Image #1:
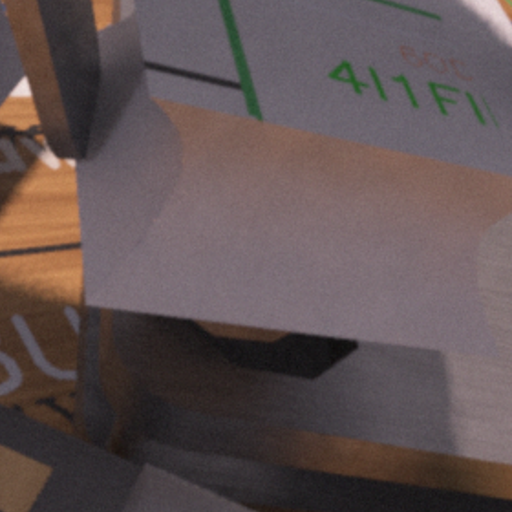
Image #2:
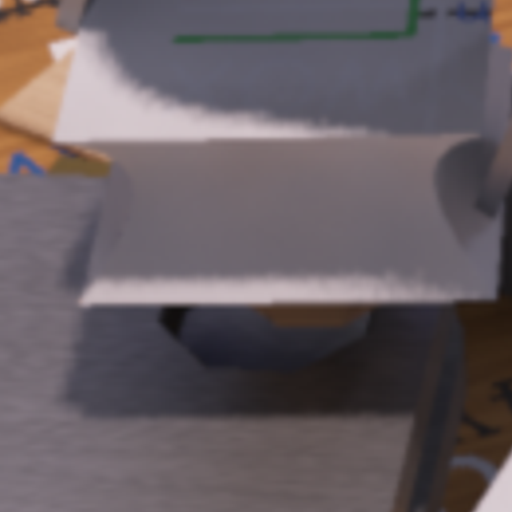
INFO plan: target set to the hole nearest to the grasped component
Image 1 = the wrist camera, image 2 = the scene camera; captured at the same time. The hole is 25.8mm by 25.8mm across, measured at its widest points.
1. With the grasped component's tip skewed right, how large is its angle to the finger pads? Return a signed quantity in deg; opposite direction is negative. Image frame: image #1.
-22
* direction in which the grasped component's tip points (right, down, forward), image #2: [0.09, 0.81, 0.58]
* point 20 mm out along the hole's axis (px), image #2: (254, 173)
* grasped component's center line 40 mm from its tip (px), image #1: (347, 23)
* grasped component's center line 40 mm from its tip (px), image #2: (287, 18)
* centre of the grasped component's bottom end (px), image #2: (318, 275)
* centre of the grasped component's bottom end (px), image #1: (231, 285)
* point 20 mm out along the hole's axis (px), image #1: (319, 191)
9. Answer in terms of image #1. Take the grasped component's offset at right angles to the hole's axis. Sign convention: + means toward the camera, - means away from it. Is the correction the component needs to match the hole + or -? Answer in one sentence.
The correction is -.
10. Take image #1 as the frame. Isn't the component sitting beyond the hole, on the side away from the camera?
No
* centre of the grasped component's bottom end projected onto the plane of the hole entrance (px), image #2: (320, 292)
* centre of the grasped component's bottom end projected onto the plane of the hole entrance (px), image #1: (225, 300)
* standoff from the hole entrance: 2.9 mm
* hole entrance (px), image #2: (271, 298)
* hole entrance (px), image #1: (266, 301)
